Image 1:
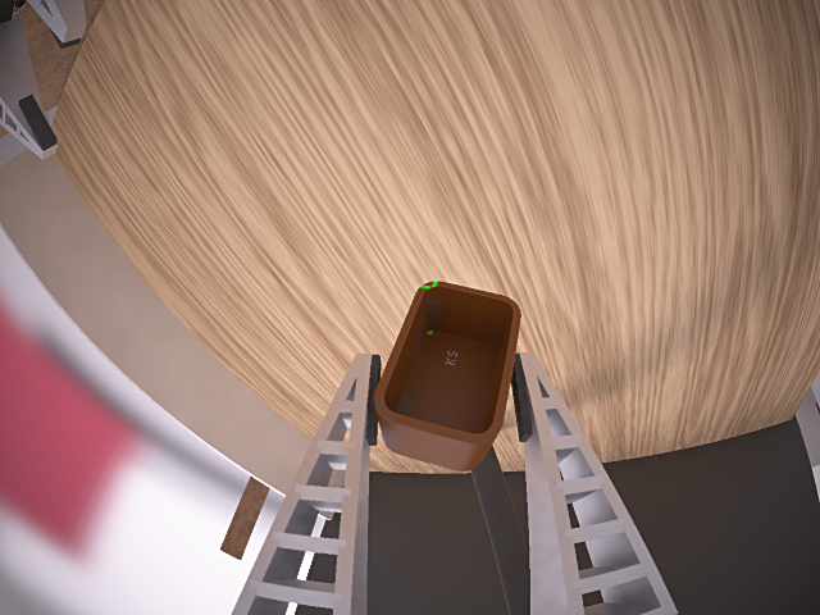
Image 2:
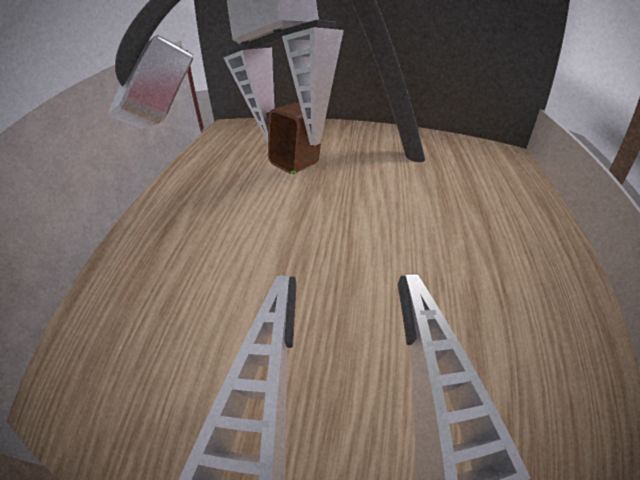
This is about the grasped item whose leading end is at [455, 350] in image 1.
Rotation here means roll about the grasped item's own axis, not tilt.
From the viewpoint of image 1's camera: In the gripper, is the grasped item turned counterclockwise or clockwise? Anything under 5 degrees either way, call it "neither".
Clockwise
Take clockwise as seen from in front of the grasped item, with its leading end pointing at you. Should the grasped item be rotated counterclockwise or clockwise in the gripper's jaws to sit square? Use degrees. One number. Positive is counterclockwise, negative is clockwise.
+17
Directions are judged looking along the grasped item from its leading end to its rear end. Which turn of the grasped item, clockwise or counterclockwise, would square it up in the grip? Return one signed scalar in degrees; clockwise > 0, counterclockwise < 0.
-17
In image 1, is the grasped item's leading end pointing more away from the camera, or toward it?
Toward
